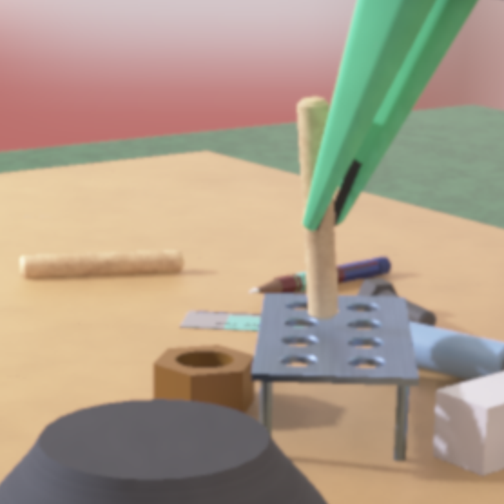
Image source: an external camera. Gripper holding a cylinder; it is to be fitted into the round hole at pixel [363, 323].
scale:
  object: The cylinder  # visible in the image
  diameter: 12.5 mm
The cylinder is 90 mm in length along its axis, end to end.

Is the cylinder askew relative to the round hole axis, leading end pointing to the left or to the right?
Right
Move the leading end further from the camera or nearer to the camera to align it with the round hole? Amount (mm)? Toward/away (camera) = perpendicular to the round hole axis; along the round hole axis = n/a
Hard to tell from this view: somewhere between 2.0 mm nearer and 10.0 mm further. A closer look or another angle would help.
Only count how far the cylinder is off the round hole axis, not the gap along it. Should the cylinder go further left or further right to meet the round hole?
right
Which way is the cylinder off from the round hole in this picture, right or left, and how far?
Left, 16.7 mm
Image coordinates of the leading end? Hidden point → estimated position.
(323,316)
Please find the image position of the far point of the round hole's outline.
(363,319)
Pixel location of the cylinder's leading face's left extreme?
(313,317)
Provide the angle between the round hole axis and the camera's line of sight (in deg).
74°
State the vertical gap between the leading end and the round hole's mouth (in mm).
4.2 mm
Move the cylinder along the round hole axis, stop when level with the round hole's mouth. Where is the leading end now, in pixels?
(323,326)
